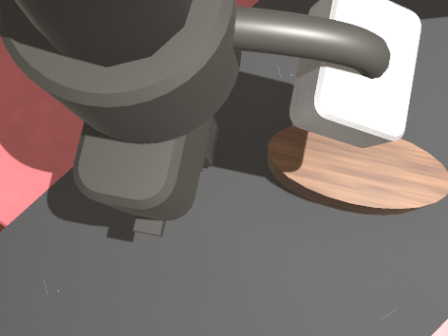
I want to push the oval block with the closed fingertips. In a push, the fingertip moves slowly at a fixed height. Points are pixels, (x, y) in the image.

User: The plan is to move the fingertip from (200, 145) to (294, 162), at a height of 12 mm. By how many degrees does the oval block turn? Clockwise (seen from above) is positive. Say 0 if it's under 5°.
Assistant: 0
